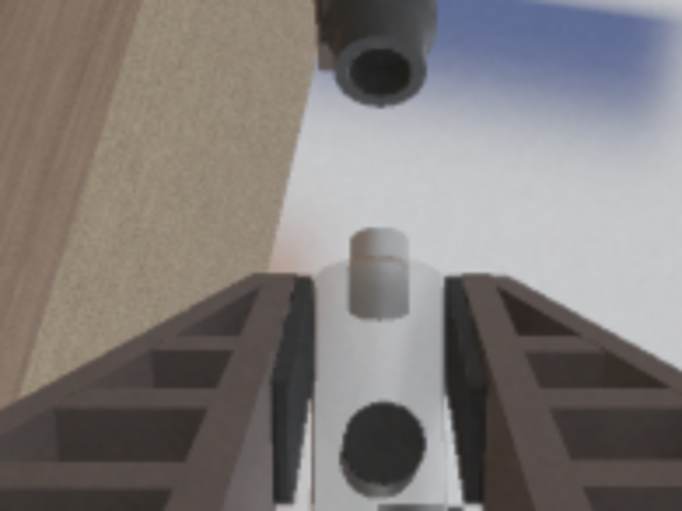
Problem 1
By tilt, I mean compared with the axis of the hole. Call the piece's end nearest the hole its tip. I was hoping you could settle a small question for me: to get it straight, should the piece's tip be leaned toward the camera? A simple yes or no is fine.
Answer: No
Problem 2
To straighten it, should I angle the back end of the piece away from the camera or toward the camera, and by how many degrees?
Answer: Toward the camera, 15 degrees
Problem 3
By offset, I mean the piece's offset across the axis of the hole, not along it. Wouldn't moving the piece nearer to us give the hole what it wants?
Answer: Yes
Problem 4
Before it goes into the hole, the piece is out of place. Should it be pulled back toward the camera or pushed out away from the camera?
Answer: Pulled back
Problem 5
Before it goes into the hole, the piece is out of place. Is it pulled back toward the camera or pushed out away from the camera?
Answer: Pushed out
